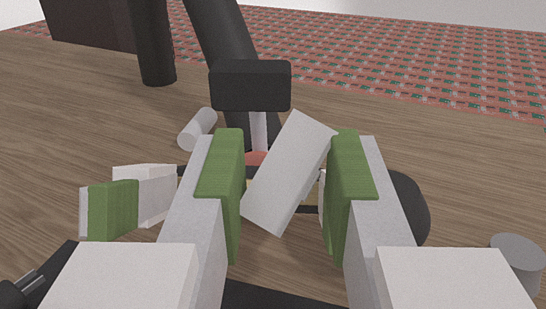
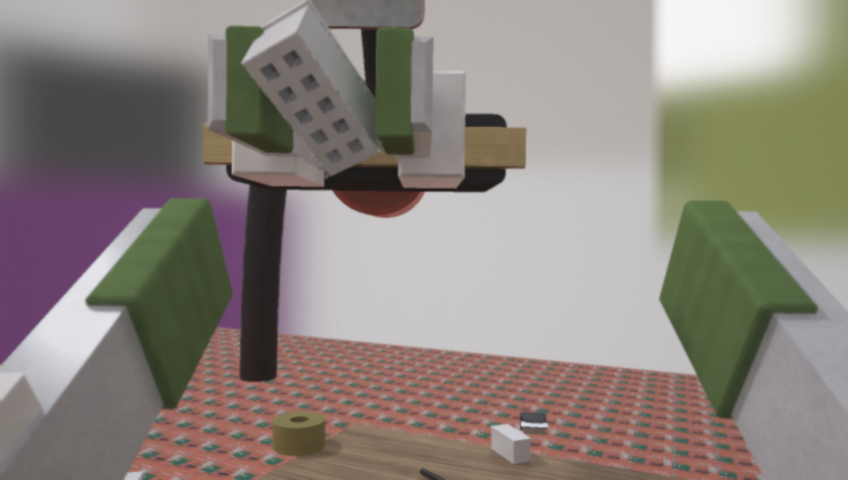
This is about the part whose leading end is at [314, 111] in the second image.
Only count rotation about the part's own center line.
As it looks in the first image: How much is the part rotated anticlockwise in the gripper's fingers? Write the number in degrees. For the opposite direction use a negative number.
-29

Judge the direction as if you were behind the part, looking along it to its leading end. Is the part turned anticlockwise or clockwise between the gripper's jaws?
Clockwise
